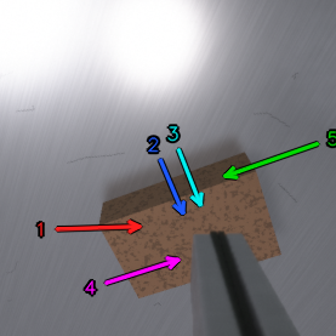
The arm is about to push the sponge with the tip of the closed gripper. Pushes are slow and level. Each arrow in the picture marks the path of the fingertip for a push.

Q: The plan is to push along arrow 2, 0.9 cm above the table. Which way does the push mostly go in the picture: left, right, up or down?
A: down

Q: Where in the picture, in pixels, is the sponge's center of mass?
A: (189, 227)

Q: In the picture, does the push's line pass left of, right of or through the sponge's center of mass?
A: Through it

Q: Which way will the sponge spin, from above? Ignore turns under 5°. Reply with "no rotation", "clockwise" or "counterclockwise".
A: no rotation
